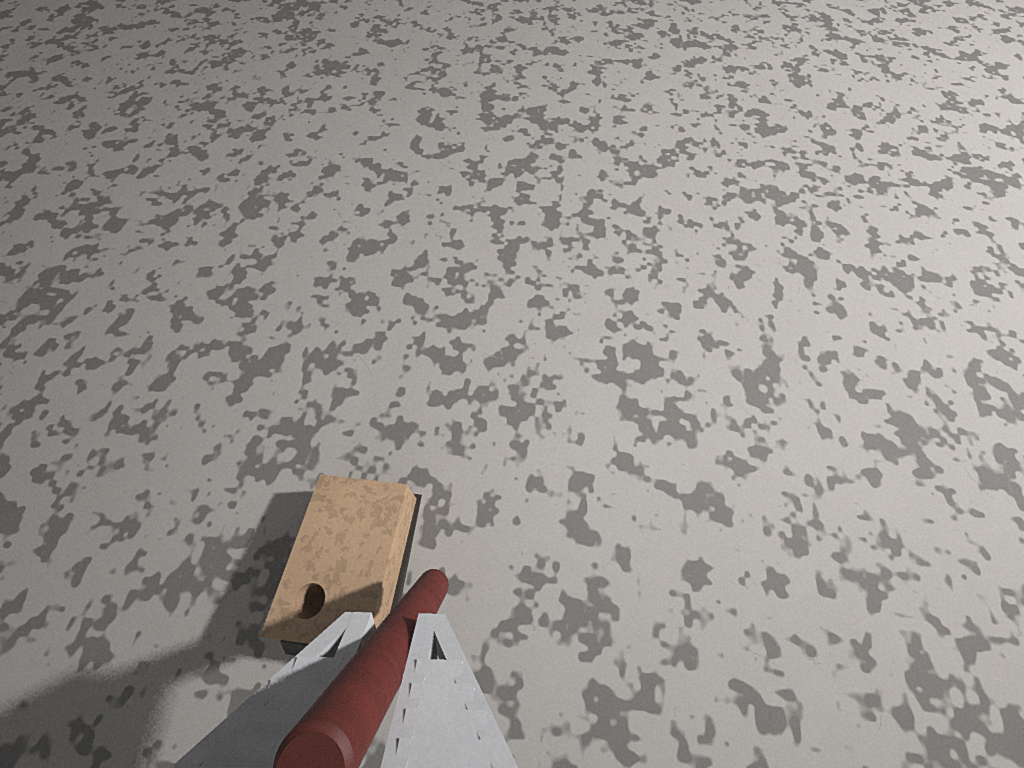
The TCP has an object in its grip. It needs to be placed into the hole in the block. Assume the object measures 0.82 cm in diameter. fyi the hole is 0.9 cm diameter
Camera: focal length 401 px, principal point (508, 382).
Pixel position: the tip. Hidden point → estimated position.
(433, 584)
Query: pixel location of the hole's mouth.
(308, 600)
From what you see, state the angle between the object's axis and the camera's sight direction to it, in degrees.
17
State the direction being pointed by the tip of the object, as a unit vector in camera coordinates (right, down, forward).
[0.00, 0.22, 0.98]
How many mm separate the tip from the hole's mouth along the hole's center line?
12 mm
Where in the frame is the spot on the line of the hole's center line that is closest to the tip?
(290, 597)
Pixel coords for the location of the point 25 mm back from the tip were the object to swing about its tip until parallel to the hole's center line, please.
(415, 573)
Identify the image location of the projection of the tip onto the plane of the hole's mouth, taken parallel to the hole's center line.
(439, 589)
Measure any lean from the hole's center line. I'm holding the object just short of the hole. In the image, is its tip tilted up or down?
Up
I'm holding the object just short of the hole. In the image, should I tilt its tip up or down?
Down
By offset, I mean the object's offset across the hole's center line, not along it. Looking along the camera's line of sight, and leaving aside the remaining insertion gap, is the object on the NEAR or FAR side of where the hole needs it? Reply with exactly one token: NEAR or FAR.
NEAR
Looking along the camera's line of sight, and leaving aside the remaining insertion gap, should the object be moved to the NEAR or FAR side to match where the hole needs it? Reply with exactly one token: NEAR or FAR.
FAR
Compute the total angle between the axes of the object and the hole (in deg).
19
